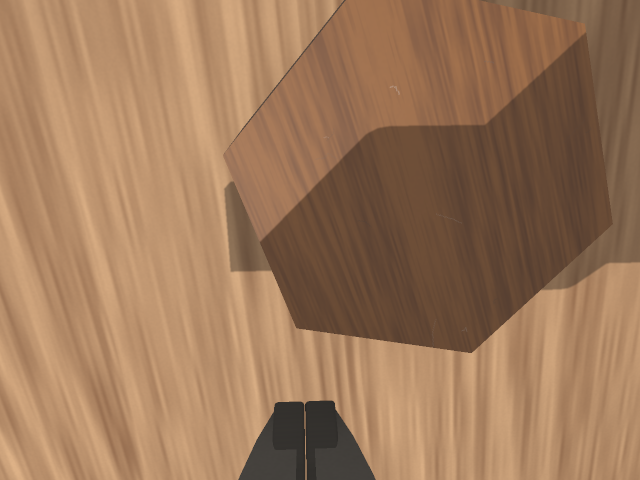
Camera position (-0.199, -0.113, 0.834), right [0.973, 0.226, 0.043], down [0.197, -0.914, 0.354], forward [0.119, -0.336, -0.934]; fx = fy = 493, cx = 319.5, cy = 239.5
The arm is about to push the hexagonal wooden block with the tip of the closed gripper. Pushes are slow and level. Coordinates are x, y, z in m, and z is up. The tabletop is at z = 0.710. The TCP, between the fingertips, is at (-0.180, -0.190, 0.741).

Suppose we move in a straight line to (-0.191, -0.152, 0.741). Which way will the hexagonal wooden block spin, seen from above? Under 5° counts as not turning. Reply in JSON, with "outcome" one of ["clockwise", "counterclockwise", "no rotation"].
{"outcome": "clockwise"}

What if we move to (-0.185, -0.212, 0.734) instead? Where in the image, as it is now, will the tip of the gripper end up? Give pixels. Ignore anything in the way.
(267, 460)
